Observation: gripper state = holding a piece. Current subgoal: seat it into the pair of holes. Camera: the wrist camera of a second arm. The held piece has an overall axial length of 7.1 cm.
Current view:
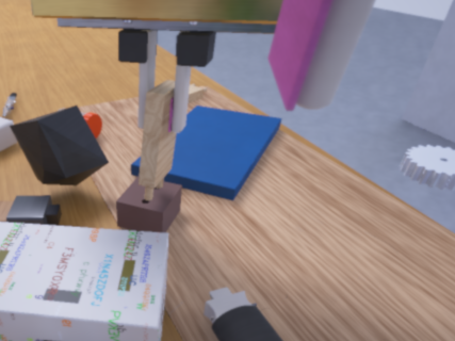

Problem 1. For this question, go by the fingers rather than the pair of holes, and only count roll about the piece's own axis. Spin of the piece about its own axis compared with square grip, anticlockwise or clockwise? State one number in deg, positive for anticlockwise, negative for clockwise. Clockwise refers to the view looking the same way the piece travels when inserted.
-4
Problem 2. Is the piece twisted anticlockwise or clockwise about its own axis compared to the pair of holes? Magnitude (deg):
Anticlockwise, 1 degree
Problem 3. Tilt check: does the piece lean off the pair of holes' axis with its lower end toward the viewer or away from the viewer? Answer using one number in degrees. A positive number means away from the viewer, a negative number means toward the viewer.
-4
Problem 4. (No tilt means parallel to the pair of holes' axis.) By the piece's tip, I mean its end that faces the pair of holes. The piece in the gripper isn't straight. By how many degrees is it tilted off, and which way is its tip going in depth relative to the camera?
4°, tip toward the camera
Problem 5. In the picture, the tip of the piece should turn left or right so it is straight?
right
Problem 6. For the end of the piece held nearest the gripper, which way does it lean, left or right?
right
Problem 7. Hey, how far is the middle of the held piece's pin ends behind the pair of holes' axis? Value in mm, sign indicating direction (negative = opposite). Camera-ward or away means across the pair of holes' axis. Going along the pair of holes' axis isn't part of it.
-7.2
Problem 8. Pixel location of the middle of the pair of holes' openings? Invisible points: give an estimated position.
[151, 194]
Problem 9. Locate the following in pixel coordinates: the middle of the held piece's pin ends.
[153, 192]
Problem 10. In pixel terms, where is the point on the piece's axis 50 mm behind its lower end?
[161, 121]
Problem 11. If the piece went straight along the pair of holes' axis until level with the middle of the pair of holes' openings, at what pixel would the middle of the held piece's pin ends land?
[153, 199]
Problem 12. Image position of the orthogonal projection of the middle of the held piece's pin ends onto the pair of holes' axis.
[151, 187]
